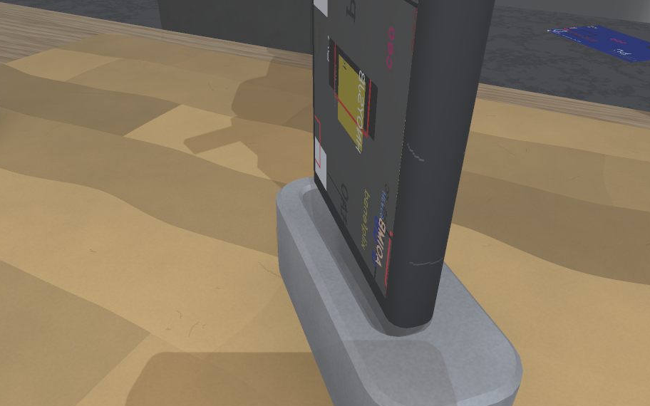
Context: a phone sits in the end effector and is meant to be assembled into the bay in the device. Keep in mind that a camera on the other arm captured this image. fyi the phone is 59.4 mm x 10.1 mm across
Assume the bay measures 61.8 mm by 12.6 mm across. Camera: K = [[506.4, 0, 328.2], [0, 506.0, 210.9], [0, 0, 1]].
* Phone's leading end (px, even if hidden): (364, 237)
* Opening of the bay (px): (355, 244)
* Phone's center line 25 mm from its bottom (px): (369, 147)
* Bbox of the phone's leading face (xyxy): [318, 174, 427, 327]
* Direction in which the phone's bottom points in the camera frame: [-0.01, 0.80, 0.60]
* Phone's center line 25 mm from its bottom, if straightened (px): (371, 144)
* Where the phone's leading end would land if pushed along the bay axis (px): (362, 256)
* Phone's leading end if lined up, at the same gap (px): (356, 225)
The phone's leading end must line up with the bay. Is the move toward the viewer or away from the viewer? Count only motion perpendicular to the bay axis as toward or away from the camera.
Away
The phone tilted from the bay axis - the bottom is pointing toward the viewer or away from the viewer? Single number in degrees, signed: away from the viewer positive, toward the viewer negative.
3
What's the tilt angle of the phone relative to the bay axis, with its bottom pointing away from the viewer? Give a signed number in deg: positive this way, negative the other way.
3
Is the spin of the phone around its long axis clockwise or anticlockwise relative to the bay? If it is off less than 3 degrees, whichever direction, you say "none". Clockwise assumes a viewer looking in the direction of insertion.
none
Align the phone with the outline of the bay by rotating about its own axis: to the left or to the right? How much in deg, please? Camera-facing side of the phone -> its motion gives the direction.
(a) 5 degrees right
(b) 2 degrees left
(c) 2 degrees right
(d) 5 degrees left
c
